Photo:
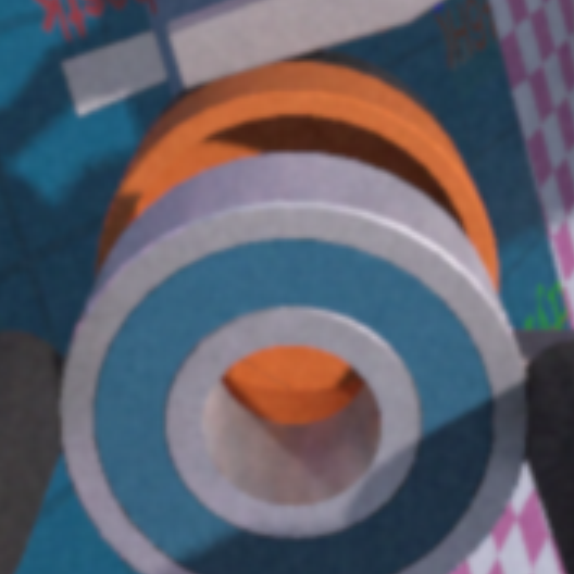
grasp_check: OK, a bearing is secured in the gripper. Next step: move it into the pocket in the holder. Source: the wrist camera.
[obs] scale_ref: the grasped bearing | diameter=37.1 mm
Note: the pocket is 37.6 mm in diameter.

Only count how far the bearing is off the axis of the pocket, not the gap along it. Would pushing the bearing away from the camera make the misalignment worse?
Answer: No
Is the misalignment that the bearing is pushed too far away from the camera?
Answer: No
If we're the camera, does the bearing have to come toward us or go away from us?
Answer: away from us
